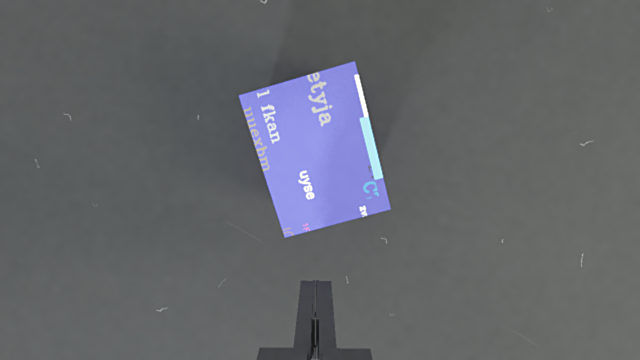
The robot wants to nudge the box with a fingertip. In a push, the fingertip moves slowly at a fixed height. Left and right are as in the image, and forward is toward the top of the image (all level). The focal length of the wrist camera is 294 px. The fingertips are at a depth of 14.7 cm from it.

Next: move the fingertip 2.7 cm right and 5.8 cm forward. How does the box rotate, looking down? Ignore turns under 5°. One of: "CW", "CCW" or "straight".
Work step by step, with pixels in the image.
The push goes from (315, 296) to (374, 183).
In the image, it goes mostly up.
The center of mass is at (317, 148).
The push's line passes right of the center of mass.
Pushing up, right of the center of mass, turns it counterclockwise.
Answer: CCW
